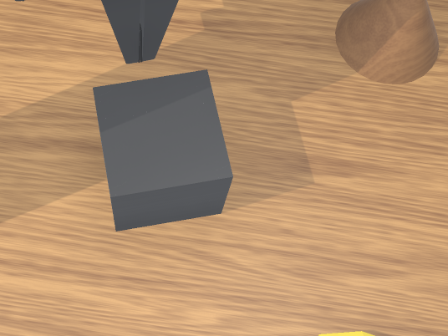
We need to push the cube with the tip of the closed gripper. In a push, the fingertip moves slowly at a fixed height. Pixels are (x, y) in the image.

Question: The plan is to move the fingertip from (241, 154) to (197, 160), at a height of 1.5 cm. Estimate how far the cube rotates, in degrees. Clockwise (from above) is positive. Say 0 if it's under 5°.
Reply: 0
